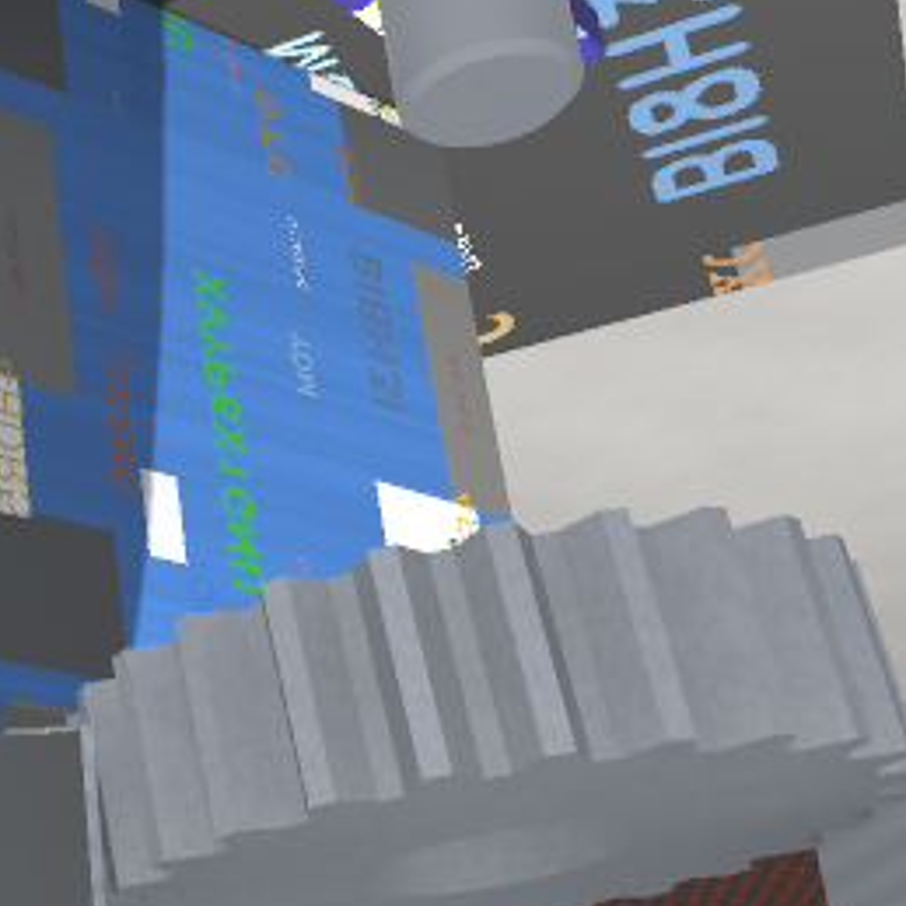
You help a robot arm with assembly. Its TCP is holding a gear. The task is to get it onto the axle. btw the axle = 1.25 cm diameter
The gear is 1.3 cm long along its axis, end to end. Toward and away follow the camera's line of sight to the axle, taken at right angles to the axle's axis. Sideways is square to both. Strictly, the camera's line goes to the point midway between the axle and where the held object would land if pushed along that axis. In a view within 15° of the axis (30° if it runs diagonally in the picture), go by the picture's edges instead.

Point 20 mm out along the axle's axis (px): (542, 353)
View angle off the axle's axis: 57°
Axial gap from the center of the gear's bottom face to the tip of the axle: 41 mm
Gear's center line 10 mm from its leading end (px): (482, 820)
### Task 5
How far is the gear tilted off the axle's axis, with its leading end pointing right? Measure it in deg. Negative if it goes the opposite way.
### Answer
-4
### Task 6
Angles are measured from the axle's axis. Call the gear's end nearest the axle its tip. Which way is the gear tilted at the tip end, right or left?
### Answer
Left
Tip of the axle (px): (491, 102)
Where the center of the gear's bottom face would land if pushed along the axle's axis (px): (349, 115)
